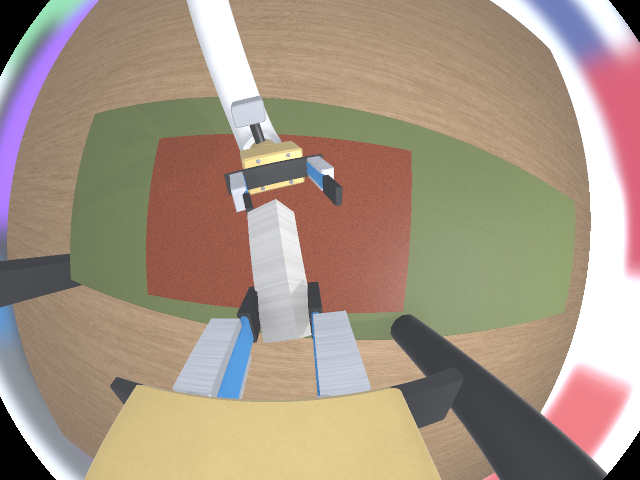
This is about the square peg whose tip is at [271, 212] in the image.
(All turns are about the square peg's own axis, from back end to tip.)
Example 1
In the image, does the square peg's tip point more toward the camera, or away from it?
Away
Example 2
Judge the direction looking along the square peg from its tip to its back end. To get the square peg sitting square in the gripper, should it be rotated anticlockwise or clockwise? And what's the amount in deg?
Anticlockwise, 24°
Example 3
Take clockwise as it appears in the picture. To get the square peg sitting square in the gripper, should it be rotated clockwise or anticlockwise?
Clockwise
